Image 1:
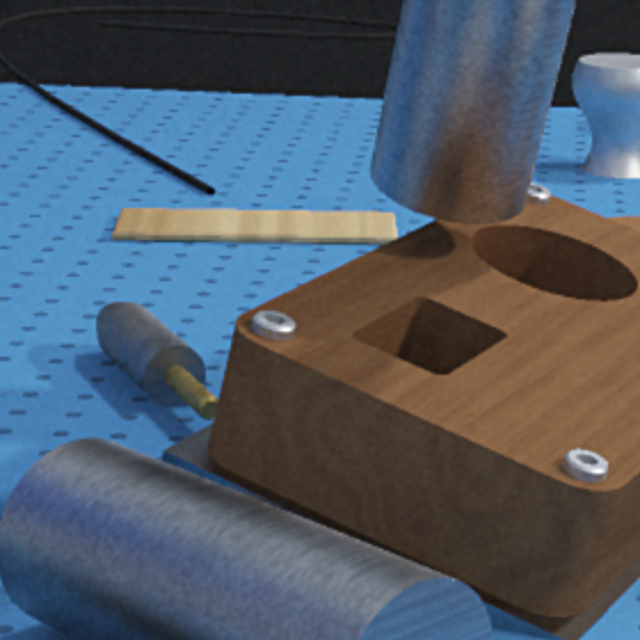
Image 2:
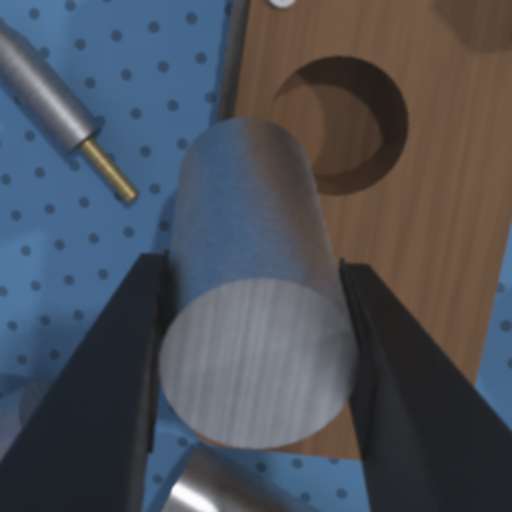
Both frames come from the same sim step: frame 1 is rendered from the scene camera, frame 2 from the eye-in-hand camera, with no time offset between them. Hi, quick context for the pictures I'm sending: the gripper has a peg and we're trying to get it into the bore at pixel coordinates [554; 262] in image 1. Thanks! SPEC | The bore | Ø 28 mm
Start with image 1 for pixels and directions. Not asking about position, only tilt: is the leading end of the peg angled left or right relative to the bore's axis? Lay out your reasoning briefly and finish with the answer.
Leading end at (447, 184)
20 mm back along its center line: (474, 67)
If it were straight, that would be at (480, 63)
The difference has a component of 4.4 px left
At about 6.6 px/mm, that's 4.4 / 6.6 = 0.7 mm
Its back end leans asin(0.7 / 20) = 2° that way, so its leading end points right
=> right

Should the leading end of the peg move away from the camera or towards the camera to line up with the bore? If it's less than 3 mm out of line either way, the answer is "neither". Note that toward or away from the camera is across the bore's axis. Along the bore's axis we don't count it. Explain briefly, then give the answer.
Image 1: leading end at (447, 184), bore at (554, 262)
Image 2: leading end at (245, 180), bore at (338, 127)
Let g be the gap along the axis, d the offset away from image 1's camera, and s the offset to the right in image 1
s ≈ -19.7 mm
In image 1 it looks 6.7 mm out along the axis: 0.94 g + 0.34 d + 0.01 s = 6.7
In image 2 it looks -1.2 mm out along the axis: 0.24 g - 0.89 d + 0.38 s = -1.2
Solving: g = 9.0 mm, d = -4.6 mm
=> away

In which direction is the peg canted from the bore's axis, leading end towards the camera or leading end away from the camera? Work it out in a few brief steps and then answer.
Leading end at (447, 184)
20 mm back along its center line: (474, 67)
If it were straight, that would be at (480, 63)
The difference has a component of 4.4 px towards the camera
At about 1.81 px/mm, that's 4.4 / 1.81 = 2.4 mm
Its back end leans asin(2.4 / 20) = 7° that way, so its leading end points away from the camera
=> away
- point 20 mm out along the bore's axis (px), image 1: (589, 146)
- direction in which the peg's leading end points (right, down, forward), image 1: [-0.22, 0.79, 0.57]
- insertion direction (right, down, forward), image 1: [-0.27, 0.85, 0.46]
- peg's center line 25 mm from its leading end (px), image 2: (249, 239)
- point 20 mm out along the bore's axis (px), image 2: (353, 150)
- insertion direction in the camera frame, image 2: [-0.06, -0.24, 0.97]
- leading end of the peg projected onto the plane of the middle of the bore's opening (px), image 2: (243, 168)
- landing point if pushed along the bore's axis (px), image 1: (433, 237)

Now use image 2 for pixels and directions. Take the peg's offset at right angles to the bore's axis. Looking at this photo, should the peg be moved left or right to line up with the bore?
It should be moved right.

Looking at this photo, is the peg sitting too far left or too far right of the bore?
It's sitting too far left.

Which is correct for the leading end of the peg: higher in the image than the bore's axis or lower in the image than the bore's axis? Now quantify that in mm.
8.1 mm lower
